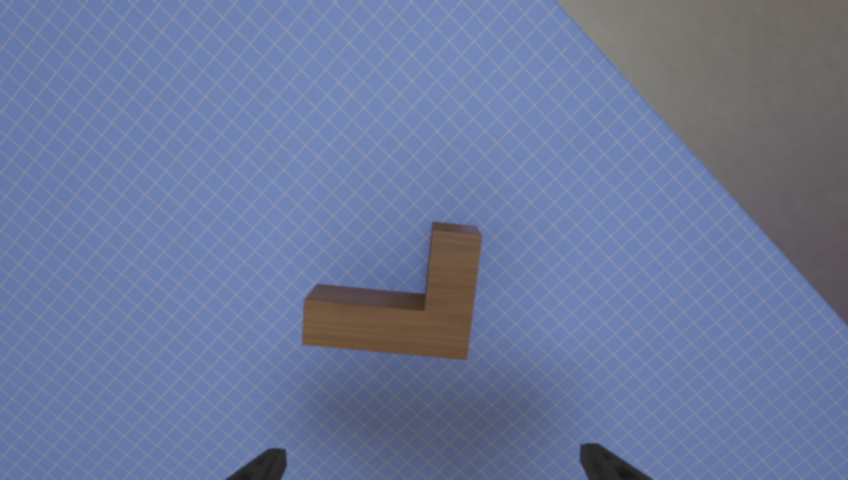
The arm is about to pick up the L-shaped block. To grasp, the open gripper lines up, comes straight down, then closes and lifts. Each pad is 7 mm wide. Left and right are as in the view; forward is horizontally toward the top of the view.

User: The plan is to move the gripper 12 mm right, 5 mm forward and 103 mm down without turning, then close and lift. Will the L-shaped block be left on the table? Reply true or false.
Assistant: true

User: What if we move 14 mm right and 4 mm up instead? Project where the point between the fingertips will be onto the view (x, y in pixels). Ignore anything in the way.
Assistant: [476, 462]
